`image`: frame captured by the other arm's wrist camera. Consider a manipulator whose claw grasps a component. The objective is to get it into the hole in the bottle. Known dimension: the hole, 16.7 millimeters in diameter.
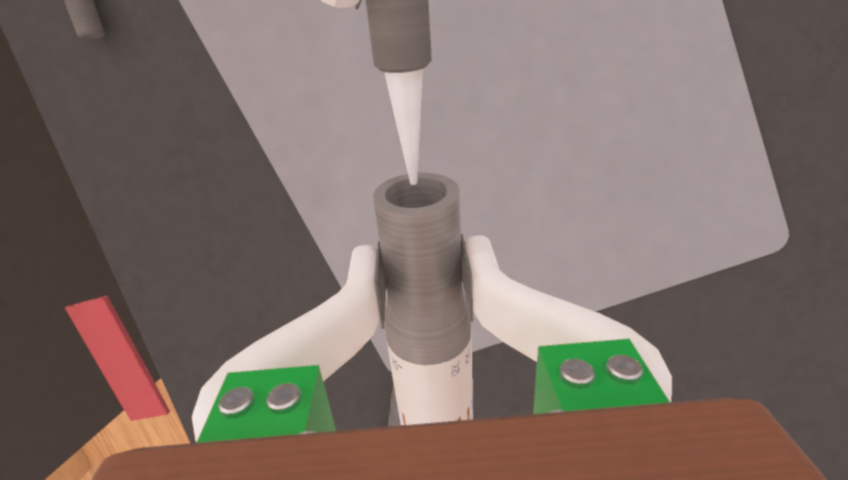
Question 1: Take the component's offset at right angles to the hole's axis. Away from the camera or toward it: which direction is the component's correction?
Toward the camera.
